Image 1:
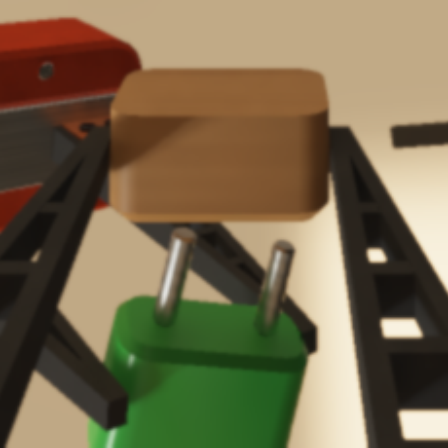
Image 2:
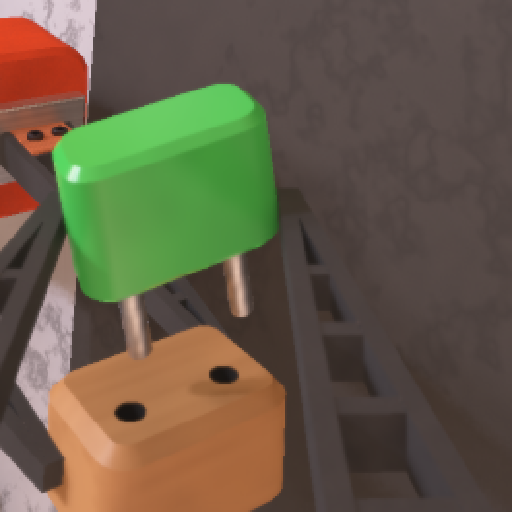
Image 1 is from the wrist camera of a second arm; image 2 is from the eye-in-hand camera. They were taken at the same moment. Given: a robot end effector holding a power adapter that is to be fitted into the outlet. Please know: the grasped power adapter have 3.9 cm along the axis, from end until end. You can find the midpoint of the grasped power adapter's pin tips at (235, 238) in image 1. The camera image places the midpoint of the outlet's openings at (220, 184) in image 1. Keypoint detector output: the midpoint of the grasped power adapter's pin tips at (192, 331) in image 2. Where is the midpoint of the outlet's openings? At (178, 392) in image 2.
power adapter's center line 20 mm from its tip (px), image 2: (175, 227)
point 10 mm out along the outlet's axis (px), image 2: (181, 334)
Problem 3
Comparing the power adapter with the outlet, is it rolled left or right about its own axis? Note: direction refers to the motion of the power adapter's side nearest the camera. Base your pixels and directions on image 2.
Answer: left
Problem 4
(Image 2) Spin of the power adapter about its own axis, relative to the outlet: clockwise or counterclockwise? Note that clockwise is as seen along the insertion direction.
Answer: clockwise
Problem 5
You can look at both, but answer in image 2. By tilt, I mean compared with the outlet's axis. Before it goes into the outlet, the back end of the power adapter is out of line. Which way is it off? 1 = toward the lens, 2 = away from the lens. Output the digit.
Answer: 1
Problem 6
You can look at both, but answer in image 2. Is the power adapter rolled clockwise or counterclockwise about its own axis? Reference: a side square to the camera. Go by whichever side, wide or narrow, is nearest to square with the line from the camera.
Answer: counterclockwise
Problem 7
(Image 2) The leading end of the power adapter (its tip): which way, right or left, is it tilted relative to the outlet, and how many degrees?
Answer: Right, 10°
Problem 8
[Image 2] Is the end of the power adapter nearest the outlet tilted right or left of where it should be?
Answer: right
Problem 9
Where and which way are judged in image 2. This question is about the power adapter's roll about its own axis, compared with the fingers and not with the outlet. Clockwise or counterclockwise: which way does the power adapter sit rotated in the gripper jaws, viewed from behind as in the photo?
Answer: Counterclockwise
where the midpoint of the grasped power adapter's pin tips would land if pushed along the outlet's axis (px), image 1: (236, 185)
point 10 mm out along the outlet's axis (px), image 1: (220, 240)
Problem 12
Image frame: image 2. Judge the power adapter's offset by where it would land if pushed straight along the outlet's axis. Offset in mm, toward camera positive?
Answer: -2.1 mm
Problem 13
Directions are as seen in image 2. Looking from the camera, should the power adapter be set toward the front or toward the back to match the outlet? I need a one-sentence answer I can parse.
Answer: It should be set toward the front.
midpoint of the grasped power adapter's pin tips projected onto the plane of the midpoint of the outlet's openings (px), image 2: (190, 385)
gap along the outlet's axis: 9.4 mm
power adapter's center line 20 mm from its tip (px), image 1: (209, 348)
